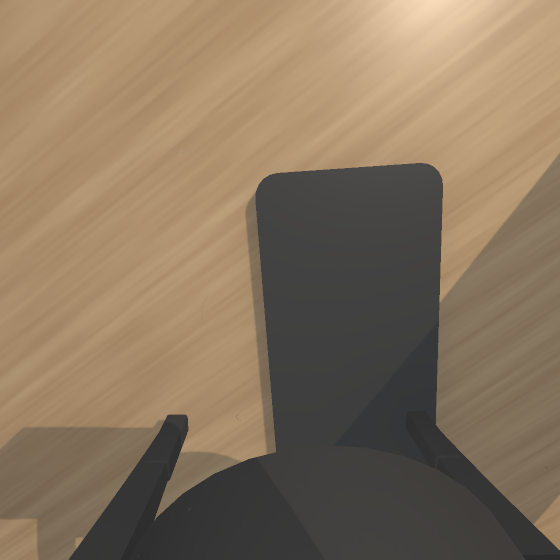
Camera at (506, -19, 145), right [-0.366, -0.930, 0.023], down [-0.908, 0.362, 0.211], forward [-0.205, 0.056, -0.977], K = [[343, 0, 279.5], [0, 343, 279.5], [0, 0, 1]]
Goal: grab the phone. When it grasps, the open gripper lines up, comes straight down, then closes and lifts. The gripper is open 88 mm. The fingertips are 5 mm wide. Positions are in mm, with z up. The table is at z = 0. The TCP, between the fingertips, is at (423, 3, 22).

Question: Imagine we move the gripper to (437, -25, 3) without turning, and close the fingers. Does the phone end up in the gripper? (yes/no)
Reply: yes

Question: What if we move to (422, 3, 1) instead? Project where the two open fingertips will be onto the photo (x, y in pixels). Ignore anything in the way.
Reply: (199, 395) and (388, 393)
